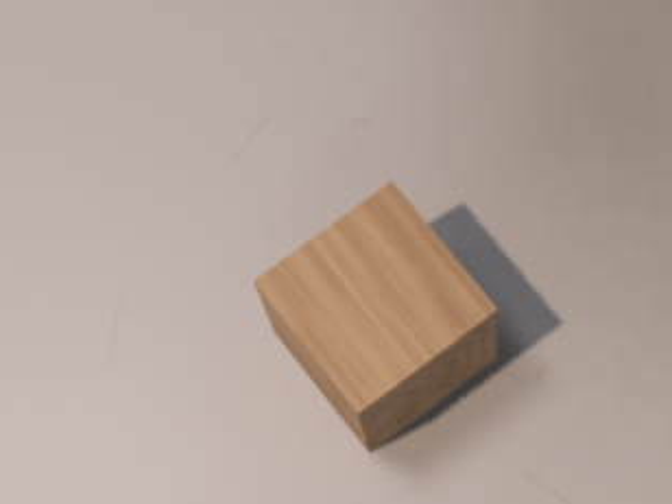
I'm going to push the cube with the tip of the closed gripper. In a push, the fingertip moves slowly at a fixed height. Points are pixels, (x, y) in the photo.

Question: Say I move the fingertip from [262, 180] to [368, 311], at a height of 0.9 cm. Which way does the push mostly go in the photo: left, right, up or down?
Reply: down

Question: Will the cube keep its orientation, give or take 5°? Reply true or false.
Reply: true
